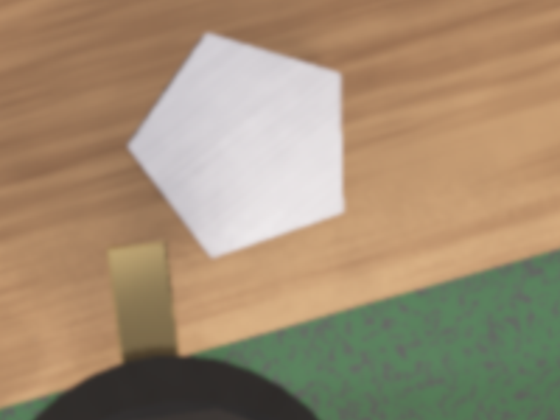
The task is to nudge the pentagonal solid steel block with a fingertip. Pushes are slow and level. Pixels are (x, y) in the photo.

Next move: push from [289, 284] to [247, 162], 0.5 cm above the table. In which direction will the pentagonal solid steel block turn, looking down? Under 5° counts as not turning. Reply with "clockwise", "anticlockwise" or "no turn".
no turn
